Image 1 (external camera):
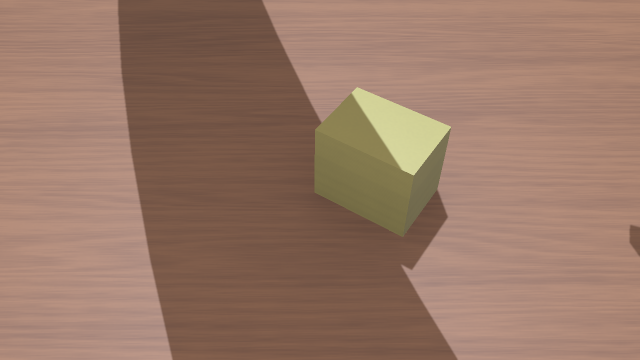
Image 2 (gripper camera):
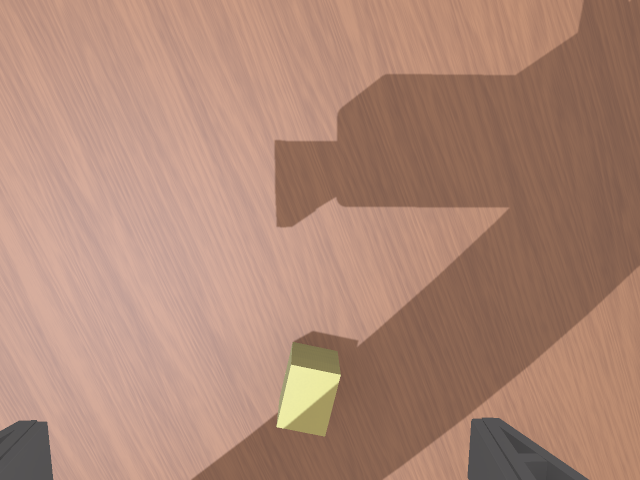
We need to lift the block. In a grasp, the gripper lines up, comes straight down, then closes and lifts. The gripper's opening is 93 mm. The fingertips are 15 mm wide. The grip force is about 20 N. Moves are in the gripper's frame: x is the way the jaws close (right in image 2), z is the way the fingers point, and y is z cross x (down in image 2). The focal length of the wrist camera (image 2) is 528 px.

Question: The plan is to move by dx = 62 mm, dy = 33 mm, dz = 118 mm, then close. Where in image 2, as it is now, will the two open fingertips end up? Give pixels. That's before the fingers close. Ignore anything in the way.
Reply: (319, 362) and (521, 362)

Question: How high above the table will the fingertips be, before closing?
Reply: 16 mm

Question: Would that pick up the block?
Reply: No
